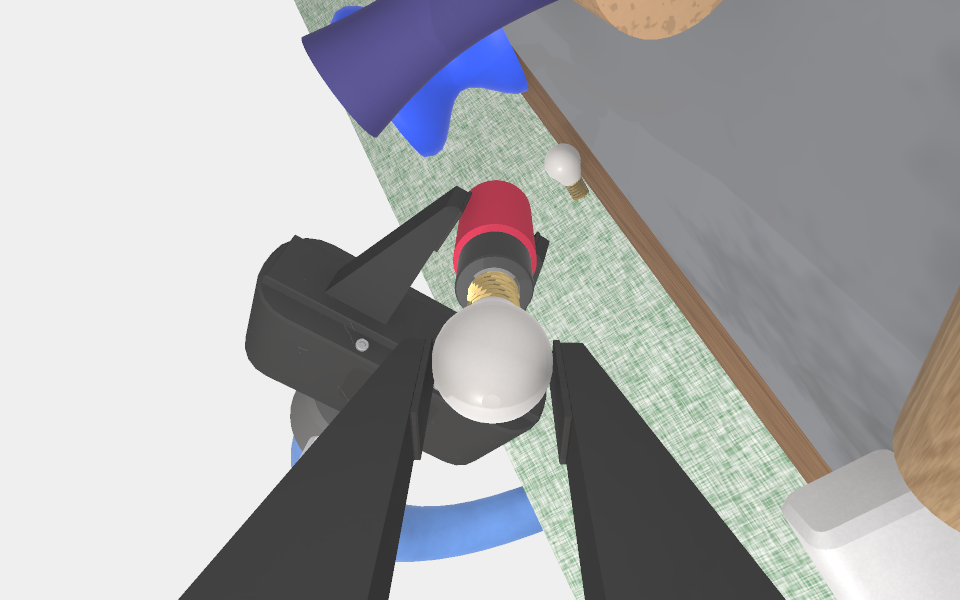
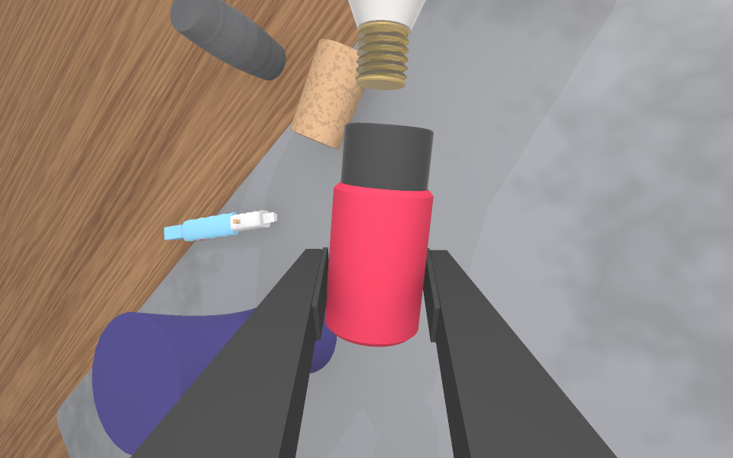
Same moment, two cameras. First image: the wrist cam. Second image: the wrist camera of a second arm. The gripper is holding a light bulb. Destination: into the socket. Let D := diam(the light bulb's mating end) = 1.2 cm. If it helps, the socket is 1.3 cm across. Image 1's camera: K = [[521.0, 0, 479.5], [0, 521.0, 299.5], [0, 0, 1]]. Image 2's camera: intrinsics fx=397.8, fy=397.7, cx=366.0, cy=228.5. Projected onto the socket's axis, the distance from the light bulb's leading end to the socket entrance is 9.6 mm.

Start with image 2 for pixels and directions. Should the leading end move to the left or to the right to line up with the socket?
Right
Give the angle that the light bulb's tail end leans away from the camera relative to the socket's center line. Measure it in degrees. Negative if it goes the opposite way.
2.4
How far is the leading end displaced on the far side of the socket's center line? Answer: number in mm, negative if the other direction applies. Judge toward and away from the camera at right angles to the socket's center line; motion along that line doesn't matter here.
4.5
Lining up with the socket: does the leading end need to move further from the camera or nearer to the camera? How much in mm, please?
Nearer, 4.5 mm
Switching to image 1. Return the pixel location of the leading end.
(493, 292)
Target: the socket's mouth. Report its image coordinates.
(494, 290)
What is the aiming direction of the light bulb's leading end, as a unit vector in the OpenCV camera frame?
[0.03, -0.51, 0.86]
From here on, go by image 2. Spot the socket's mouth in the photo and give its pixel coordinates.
(389, 127)
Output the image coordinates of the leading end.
(380, 85)
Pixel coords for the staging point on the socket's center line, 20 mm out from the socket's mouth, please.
(398, 31)
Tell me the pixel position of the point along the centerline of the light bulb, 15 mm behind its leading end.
(385, 15)
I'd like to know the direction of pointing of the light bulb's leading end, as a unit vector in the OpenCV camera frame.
[-0.06, 0.99, 0.14]
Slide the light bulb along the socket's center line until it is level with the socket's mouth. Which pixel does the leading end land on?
(377, 127)
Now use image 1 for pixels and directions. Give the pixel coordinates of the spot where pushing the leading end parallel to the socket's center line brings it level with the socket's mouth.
(494, 271)
